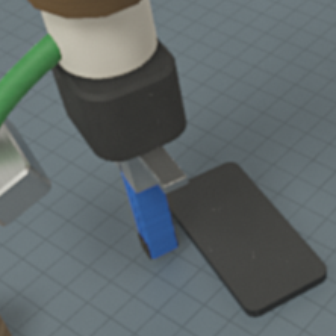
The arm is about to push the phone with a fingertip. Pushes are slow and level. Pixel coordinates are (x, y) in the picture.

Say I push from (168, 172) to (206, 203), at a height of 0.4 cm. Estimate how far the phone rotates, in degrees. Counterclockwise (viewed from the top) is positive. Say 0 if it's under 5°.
0
